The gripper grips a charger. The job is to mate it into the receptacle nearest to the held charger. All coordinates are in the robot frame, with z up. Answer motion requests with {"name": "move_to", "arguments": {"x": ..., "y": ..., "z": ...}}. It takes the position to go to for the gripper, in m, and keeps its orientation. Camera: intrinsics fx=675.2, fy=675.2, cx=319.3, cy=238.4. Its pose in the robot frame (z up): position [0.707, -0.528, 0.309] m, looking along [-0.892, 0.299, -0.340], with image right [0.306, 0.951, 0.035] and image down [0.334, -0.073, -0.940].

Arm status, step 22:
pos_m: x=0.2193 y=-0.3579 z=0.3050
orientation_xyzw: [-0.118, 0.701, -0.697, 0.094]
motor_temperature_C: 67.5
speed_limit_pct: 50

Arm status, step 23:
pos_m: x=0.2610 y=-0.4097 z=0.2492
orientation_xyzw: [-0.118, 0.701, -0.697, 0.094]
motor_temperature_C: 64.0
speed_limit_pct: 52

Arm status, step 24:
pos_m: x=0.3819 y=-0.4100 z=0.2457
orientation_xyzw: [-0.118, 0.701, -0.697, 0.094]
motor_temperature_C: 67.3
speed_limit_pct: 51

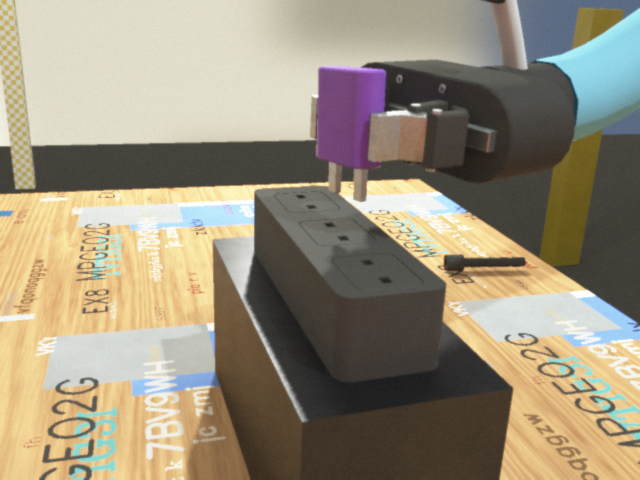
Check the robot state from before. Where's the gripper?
x=0.3819 y=-0.4100 z=0.2457

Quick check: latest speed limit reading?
51%

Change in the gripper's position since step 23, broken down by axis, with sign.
x=0.1209 y=-0.0003 z=-0.0035

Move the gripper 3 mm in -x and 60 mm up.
{"name": "move_to", "arguments": {"x": 0.3789, "y": -0.4100, "z": 0.3057}}
